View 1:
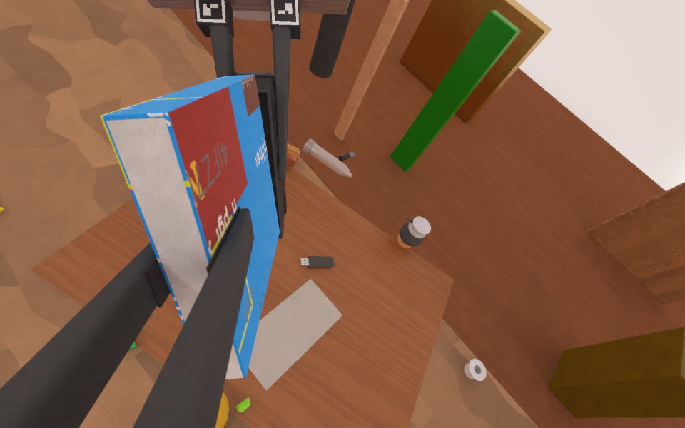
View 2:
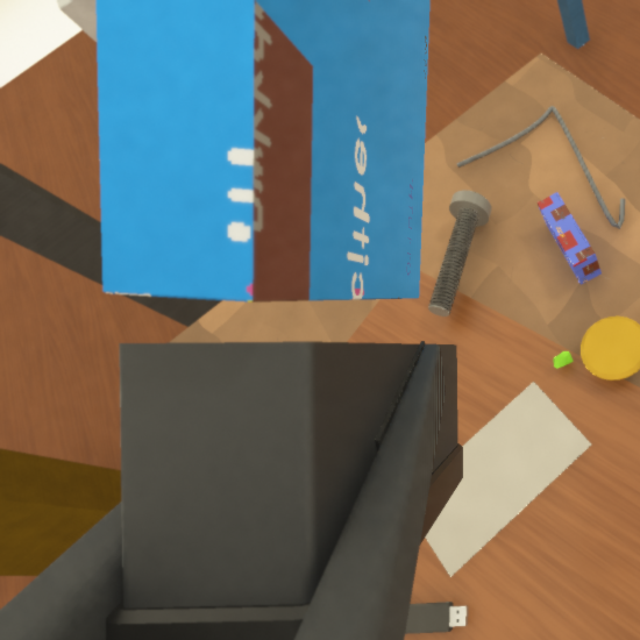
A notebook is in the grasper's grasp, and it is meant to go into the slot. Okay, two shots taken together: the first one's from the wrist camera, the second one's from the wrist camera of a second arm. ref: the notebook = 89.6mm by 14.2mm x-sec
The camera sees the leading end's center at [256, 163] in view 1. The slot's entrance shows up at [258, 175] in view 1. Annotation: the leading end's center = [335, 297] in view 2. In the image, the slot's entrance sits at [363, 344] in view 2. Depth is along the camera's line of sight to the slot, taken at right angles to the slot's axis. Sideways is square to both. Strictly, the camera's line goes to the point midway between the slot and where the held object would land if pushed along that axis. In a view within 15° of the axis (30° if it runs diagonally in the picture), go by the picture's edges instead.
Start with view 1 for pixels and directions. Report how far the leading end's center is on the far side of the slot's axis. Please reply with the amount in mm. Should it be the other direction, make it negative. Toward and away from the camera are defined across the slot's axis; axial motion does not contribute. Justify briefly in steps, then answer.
View 1: leading end at [256, 163], slot at [258, 175]
View 2: leading end at [335, 297], slot at [363, 344]
Let g be the gap along the axis, d the offset away from view 1's camera, and s the offset to the right in view 1
s ≈ -2.7 mm
In view 1 it looks -6.2 mm out along the axis: 0.46 g + 0.89 d + 0.01 s = -6.2
In view 2 it looks 8.9 mm out along the axis: 1.0 g - 0.01 d = 8.9
Solving: g = 8.8 mm, d = -11.5 mm
So: -11.5
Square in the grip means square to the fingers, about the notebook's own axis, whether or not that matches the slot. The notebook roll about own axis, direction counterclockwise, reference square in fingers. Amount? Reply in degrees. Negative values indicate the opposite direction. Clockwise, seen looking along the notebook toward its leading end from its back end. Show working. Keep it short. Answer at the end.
Across its leading end, its midline runs from [243, 164] to [269, 162]
Square in the fingers, that would run from [243, 163] to [269, 163]
So it's rolled about 2° counterclockwise
So: 2
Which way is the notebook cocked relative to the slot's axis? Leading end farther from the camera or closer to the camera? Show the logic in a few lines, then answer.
Leading end at [256, 163]
50 mm back along its center line: [233, 203]
If it were straight, that would be at [243, 213]
The difference has a component of 6.8 px closer to the camera
At about 1.99 px/mm, that's 6.8 / 1.99 = 3.4 mm
Its back end leans asin(3.4 / 50) = 4° that way, so its leading end points farther from the camera
So: farther
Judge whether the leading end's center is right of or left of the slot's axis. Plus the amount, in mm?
left, 2.7 mm
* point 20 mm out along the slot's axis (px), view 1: [254, 192]
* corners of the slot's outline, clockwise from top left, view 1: [228, 92], [266, 92], [280, 237], [251, 238]
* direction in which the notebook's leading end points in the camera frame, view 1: [-0.06, -0.48, 0.88]
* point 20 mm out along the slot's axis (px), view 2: [362, 249]
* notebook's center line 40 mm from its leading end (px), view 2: [340, 74]
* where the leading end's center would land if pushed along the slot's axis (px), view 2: [336, 344]
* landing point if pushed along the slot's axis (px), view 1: [257, 157]
